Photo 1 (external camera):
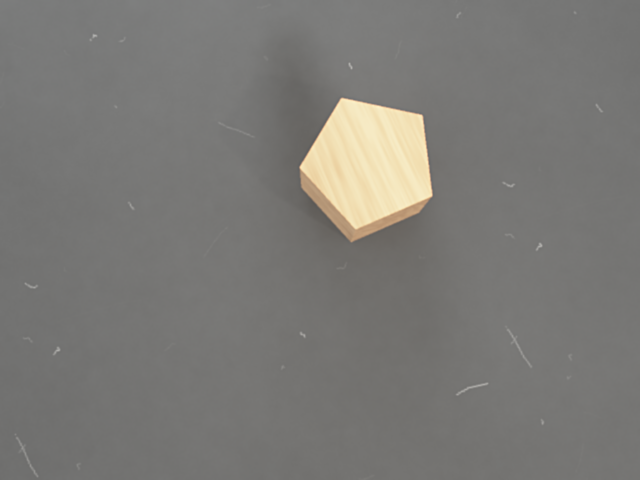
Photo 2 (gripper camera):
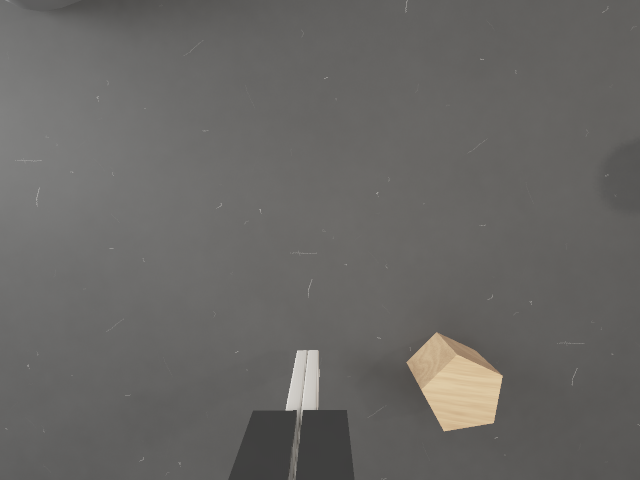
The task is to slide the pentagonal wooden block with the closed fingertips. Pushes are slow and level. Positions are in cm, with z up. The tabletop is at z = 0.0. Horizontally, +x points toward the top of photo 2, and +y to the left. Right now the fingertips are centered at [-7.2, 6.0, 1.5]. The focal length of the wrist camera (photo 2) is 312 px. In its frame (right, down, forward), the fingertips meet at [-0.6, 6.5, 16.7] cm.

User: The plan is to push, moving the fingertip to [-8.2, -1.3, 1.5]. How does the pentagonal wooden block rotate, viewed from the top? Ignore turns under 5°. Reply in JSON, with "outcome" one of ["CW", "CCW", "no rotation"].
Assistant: {"outcome": "no rotation"}

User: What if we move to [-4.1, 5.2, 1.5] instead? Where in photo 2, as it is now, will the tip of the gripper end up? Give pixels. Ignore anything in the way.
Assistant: [322, 305]
